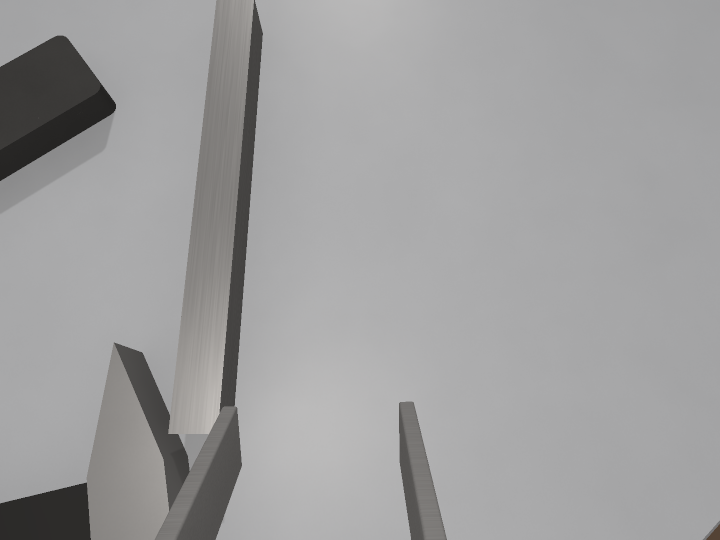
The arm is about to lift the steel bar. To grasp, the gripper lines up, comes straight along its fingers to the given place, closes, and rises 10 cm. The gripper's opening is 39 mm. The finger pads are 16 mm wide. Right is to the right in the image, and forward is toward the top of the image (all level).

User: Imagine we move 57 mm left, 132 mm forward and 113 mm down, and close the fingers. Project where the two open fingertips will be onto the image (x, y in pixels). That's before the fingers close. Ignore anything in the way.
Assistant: (196, 171) and (270, 169)

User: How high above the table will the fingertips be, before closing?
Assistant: 6 mm

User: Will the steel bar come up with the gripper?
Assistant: Yes
